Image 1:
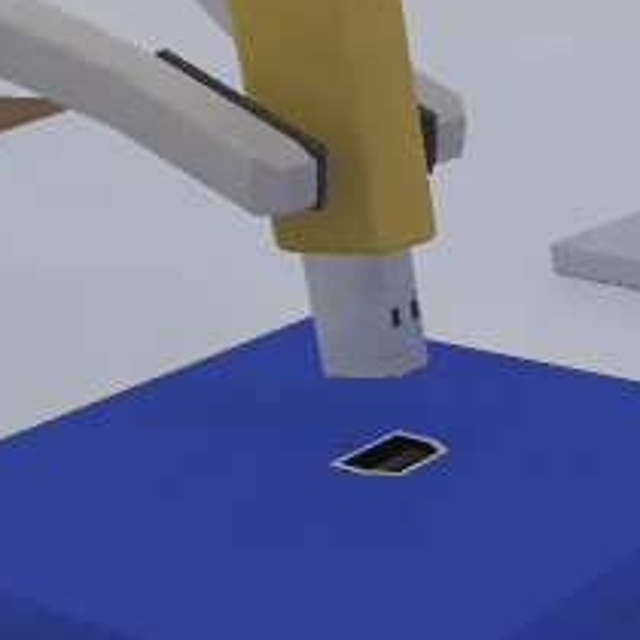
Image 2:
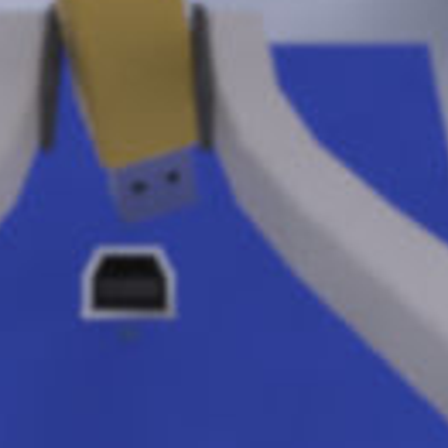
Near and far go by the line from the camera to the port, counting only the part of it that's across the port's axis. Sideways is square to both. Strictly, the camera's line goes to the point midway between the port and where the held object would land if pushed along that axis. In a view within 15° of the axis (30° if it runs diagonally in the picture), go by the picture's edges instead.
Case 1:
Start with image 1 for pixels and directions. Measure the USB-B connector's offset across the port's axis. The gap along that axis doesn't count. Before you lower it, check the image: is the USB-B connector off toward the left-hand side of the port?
No
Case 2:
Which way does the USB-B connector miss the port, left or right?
right
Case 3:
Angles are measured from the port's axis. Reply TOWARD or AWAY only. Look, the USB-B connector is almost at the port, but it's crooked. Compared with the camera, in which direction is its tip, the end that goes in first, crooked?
TOWARD
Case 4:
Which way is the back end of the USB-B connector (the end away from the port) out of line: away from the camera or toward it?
Away from the camera
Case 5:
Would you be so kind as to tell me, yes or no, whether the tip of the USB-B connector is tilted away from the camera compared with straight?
No
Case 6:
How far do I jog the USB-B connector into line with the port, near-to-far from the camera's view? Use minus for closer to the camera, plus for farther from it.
+4.4 mm
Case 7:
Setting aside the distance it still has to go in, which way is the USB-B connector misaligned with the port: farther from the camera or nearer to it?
Nearer
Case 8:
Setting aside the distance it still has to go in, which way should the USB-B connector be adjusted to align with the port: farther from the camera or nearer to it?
Farther
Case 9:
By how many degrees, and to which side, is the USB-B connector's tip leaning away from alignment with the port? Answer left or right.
4 degrees, left
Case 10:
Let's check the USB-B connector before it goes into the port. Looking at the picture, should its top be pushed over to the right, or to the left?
Left
